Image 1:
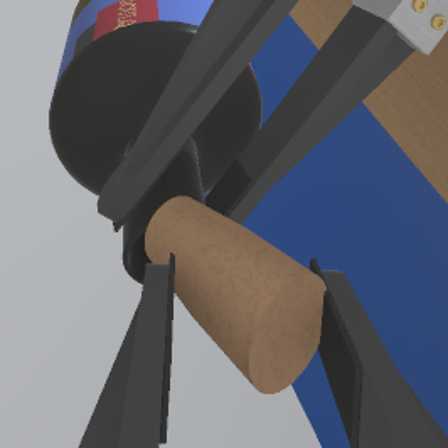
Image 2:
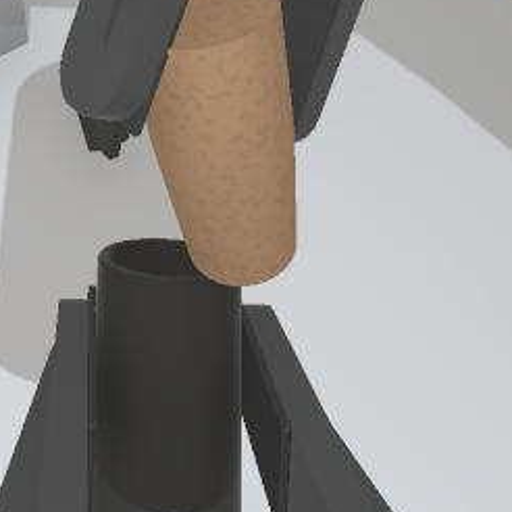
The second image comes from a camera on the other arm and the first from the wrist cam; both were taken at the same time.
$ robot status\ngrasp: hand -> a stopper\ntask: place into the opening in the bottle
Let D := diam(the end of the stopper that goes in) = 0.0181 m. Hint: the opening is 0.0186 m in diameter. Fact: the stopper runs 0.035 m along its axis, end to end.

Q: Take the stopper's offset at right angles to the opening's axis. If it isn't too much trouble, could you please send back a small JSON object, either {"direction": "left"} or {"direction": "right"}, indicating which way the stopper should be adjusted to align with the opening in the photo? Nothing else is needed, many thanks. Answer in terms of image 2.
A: {"direction": "left"}

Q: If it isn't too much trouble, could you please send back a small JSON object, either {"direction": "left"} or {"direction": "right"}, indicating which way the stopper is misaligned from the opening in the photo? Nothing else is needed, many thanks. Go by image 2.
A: {"direction": "right"}

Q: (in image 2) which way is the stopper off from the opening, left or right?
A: right

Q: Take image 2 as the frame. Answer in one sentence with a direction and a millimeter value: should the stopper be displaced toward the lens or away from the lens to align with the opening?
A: It should be displaced 9.1 mm away from the lens.

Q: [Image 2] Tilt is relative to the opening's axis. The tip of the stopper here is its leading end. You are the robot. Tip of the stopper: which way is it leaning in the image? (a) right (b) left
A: a

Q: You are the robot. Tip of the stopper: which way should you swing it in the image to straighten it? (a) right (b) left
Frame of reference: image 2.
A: b

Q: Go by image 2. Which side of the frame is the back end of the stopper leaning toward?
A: Left

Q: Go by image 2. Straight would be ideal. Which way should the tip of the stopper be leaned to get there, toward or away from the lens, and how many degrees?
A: Toward the lens, 32°
